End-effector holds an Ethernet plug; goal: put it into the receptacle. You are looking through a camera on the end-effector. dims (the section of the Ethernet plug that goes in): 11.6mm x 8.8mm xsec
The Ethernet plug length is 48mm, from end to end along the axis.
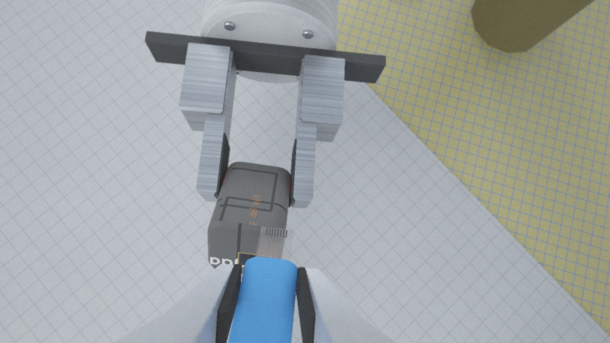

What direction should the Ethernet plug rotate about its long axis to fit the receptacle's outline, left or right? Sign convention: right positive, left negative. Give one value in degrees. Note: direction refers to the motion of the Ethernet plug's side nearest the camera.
3

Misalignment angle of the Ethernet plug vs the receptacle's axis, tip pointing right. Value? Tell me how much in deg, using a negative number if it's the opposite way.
1

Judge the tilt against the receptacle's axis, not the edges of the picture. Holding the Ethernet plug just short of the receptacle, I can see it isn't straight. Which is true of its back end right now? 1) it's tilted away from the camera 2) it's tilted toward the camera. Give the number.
1

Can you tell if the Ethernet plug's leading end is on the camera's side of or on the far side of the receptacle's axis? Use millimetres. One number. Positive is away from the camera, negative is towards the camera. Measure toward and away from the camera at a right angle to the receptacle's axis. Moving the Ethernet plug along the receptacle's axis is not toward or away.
-17.9

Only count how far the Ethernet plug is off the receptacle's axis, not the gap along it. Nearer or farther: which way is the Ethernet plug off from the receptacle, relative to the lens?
Nearer

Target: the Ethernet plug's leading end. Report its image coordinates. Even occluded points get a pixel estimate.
(276, 233)

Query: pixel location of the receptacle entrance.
(254, 260)

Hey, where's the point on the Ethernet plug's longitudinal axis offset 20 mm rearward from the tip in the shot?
(269, 282)

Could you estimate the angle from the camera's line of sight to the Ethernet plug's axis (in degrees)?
51

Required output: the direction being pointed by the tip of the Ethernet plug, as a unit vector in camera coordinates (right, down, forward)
[0.06, -0.66, 0.75]

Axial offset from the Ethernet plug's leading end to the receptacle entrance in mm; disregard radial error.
0.5 mm

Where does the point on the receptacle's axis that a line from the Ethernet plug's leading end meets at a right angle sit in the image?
(254, 261)

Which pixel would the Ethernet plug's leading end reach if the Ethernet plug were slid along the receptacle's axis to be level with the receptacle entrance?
(277, 232)

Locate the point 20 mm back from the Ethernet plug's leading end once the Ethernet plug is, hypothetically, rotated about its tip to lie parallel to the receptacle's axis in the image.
(270, 280)

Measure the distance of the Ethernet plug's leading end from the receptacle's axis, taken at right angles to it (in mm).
19.1
